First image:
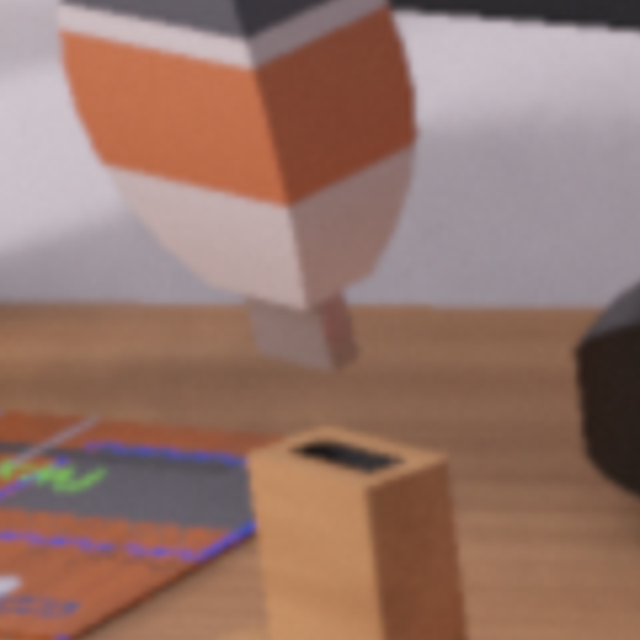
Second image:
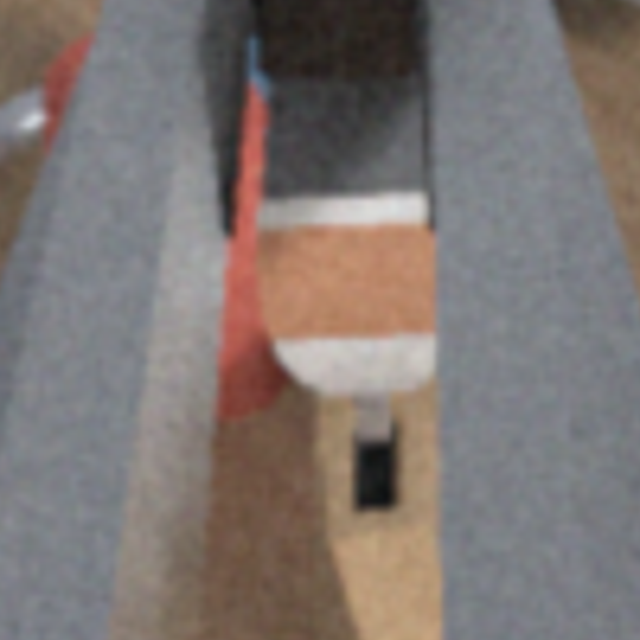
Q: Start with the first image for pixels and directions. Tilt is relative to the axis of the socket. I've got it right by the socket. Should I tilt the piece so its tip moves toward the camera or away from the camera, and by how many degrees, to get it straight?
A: Tip toward the camera, 6°

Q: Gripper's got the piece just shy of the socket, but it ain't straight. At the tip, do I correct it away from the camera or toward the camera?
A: Toward

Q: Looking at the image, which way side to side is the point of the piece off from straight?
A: Right

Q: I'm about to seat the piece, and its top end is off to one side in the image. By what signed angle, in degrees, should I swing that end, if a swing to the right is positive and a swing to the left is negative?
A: 7°

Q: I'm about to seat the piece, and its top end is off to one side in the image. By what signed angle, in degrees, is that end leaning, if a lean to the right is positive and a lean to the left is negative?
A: -7°

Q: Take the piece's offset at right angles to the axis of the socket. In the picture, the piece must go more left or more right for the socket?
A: More right
